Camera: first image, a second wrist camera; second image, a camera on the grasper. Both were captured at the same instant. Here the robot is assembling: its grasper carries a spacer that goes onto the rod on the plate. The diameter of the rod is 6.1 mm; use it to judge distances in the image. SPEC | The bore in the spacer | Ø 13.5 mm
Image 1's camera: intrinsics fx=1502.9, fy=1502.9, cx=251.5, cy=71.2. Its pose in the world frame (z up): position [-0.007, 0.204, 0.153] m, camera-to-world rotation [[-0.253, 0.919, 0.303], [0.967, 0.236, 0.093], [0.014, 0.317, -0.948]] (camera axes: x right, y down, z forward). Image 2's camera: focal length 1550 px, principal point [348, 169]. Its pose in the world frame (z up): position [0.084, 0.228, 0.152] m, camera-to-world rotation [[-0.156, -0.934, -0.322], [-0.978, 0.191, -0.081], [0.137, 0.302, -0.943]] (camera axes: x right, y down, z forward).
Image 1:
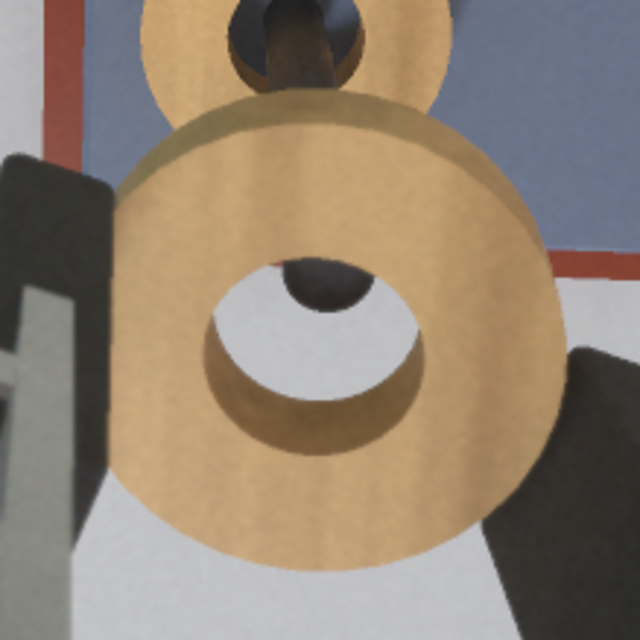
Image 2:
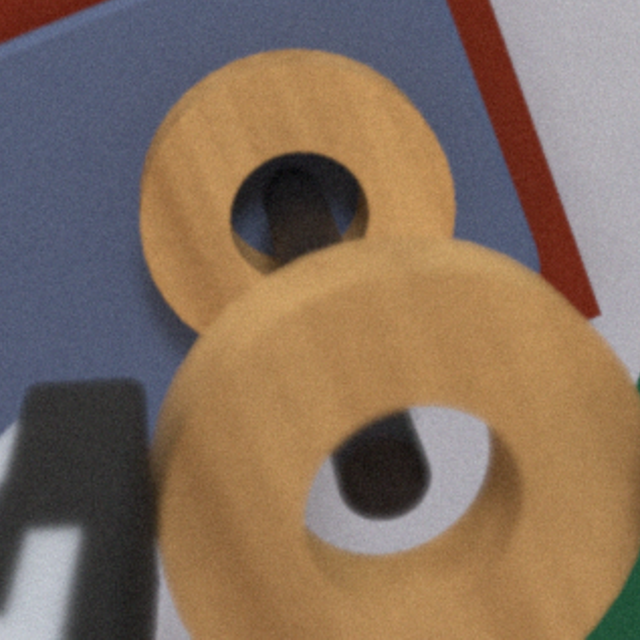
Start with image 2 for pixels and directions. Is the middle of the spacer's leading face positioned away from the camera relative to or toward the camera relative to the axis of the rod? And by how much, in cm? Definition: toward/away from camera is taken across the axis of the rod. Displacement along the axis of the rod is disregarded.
toward, 0.21 cm

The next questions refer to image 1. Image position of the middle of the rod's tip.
[329, 270]

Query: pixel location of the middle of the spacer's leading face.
[316, 308]

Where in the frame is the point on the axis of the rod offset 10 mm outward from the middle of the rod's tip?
[339, 346]

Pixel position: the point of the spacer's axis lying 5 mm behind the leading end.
[314, 345]

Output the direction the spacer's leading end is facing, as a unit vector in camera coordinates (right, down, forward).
[0.07, -0.31, 0.95]

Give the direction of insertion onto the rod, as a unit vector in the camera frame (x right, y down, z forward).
[-0.01, -0.32, 0.95]

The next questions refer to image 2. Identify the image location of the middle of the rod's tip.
[384, 479]

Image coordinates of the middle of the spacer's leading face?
[388, 459]

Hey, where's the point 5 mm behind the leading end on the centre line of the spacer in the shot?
[408, 496]

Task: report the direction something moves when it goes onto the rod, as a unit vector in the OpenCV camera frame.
[-0.14, -0.30, 0.94]

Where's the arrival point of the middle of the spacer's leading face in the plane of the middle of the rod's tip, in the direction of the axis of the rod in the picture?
[384, 449]

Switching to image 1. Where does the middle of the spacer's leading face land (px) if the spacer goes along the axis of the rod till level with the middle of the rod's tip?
[315, 298]

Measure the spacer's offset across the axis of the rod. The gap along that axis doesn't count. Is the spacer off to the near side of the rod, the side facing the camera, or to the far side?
far

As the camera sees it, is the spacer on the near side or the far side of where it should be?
the far side
